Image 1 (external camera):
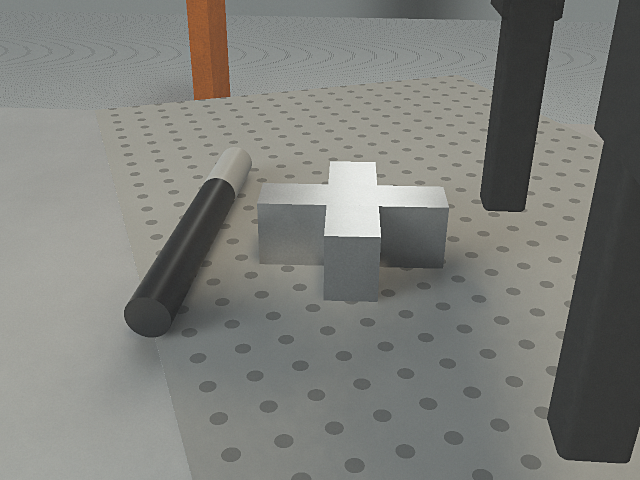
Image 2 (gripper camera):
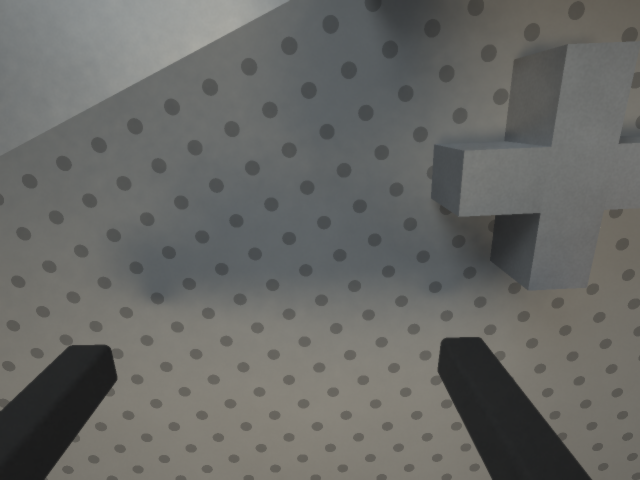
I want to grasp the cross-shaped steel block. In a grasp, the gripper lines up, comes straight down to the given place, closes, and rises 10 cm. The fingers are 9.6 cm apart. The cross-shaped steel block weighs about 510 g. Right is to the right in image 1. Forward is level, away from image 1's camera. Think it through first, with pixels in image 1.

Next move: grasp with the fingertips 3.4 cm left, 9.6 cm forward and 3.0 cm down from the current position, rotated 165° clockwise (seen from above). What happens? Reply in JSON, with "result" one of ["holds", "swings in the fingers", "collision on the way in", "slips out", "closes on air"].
Open fingertips: [348, 181] and [407, 289]
Their height above the table: 1.1 cm
Way in: clear.
The fingers overlap it by 1.5 cm from their tips.
Width at the pads: 6.5 cm
Once gripped, the pads press on it about 15° from head-on.
Weight: about 510 g
Center of mass: [351, 225], 1.0 cm horizontally from the middle of where it's gripped
The pads can hold that.
Answer: {"result": "holds"}
